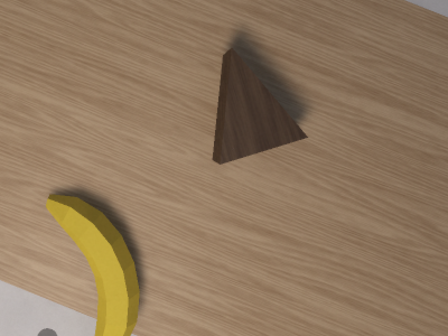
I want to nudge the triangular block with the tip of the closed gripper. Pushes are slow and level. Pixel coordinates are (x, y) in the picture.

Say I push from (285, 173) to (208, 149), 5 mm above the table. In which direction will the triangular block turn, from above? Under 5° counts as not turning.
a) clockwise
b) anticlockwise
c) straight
a
